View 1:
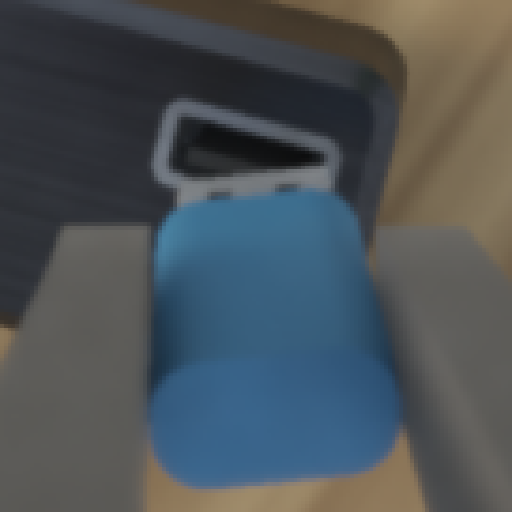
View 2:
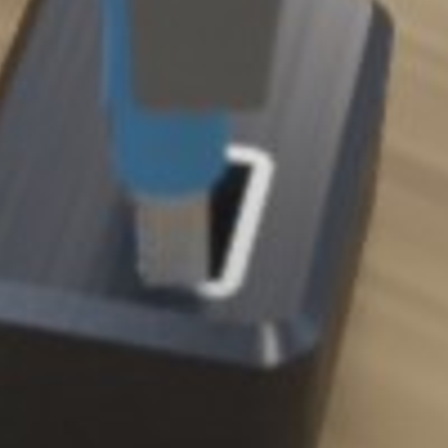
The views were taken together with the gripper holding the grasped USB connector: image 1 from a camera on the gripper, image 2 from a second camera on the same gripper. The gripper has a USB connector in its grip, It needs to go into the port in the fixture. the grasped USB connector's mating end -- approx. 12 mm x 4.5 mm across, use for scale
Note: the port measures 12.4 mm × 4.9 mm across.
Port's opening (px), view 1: (245, 161)
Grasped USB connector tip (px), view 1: (254, 200)
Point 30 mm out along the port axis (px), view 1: (193, 258)
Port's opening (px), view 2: (206, 216)
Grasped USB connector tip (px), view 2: (166, 215)
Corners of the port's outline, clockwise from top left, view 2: (192, 151), (256, 162), (222, 284), (154, 272)
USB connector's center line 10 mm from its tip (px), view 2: (164, 130)
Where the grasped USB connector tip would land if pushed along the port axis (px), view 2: (166, 224)
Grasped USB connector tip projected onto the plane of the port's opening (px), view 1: (256, 198)
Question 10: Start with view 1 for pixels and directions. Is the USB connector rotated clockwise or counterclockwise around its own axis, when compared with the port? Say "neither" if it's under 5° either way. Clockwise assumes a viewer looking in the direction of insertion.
Counterclockwise
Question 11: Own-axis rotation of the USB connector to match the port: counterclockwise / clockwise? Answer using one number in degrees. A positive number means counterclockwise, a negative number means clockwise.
-20
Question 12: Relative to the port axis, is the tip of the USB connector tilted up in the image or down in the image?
Up
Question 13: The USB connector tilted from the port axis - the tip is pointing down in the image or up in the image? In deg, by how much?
2° up
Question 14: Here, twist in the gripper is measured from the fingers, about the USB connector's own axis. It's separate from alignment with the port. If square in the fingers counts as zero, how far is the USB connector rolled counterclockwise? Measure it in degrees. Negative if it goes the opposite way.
6
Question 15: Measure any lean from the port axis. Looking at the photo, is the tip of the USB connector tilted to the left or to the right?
To the left.
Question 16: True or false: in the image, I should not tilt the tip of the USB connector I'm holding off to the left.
True
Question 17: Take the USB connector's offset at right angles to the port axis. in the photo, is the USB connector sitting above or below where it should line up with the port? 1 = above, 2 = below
2
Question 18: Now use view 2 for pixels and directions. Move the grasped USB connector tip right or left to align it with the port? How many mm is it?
3 mm right
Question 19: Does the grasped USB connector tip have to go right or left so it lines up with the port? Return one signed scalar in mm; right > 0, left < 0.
3
